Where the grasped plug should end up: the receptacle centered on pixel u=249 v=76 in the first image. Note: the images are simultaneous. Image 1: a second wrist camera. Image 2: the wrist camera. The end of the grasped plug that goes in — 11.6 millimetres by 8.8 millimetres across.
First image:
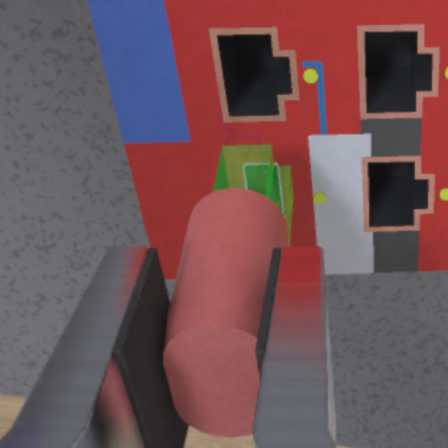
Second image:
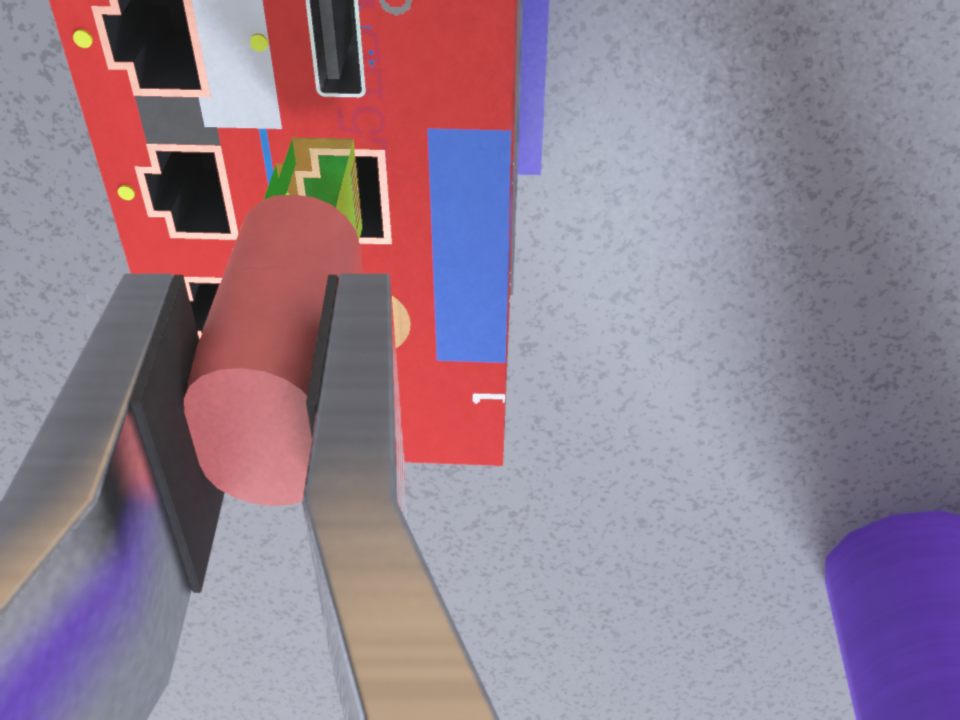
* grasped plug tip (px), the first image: [252, 180]
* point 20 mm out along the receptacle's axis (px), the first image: [235, 151]
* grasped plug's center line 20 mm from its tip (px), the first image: [239, 272]
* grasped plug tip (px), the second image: [328, 182]
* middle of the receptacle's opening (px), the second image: [352, 197]
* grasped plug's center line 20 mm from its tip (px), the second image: [296, 298]
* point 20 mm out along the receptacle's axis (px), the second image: [327, 300]
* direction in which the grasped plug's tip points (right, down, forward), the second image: [0.05, -0.69, 0.72]
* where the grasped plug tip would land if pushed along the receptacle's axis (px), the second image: [343, 128]
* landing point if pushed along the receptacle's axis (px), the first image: [258, 137]

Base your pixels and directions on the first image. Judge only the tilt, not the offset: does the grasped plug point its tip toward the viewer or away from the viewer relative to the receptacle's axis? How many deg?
0 degrees

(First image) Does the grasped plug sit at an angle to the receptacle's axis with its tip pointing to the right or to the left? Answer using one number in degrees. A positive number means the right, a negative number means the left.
0

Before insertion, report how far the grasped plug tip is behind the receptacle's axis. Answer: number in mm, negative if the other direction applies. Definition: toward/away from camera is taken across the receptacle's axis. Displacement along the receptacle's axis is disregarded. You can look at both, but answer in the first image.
9.5

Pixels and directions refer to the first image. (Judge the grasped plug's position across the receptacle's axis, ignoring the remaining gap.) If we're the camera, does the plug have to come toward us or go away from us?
toward us
